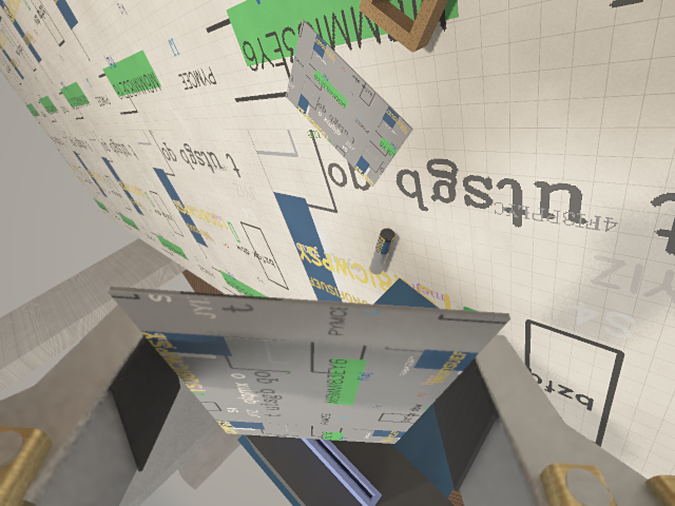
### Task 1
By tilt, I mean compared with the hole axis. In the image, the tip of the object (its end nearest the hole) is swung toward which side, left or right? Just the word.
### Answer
right
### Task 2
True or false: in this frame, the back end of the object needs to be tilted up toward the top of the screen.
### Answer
False
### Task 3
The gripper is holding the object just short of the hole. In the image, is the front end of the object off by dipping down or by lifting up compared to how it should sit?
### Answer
down
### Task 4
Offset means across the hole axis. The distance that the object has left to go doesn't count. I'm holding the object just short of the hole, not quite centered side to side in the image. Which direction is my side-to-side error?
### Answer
Leftward.
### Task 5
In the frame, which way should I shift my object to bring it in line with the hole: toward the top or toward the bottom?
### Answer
top
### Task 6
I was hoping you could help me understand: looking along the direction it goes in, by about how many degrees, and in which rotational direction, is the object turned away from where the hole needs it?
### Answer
40° counterclockwise
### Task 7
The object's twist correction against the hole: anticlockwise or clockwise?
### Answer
The twist correction is clockwise.
